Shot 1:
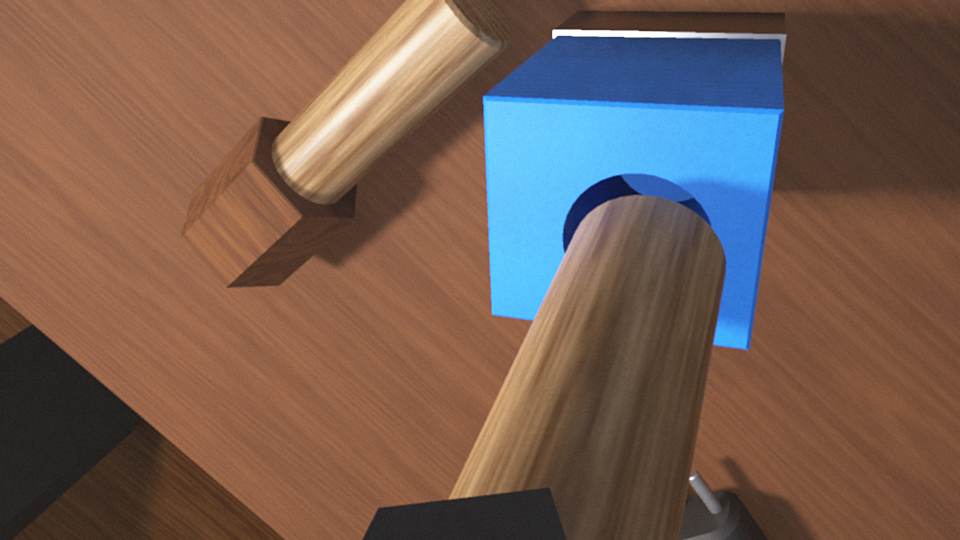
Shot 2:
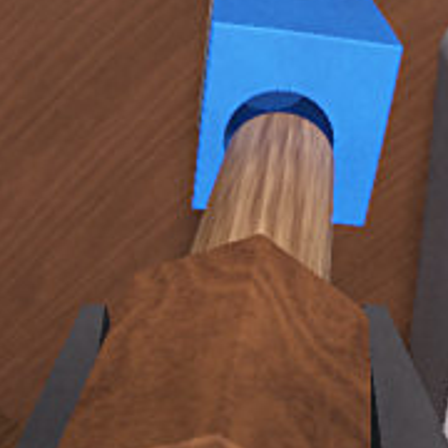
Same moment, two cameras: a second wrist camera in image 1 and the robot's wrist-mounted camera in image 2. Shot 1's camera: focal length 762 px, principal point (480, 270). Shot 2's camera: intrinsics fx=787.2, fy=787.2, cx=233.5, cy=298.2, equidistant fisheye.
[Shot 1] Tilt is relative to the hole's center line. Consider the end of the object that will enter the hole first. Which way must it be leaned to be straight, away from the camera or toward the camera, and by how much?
Away from the camera, 8°
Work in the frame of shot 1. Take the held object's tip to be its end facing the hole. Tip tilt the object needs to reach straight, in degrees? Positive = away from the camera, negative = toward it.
+8°
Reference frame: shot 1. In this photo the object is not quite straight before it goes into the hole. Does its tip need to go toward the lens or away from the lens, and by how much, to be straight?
Away from the lens, 8°
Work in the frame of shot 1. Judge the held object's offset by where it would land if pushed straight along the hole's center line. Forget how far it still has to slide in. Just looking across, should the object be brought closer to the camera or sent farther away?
farther away
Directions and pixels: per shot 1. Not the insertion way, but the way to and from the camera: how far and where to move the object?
1.0 mm farther from the camera
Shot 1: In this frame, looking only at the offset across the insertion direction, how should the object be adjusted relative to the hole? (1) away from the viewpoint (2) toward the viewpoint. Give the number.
1
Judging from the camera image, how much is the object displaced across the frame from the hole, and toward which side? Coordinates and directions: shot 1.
2.6 mm toward the right
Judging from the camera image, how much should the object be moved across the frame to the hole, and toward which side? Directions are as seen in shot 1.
2.6 mm toward the left
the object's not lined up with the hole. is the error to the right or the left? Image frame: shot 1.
to the right
